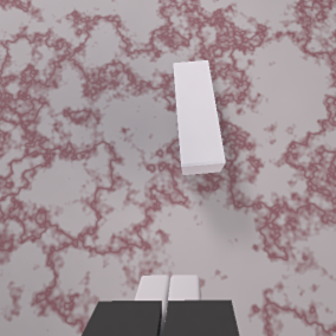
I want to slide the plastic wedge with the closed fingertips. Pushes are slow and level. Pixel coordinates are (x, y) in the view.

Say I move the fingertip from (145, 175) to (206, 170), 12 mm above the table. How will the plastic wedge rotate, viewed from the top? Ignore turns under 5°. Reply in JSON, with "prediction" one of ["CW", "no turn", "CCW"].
{"prediction": "CCW"}
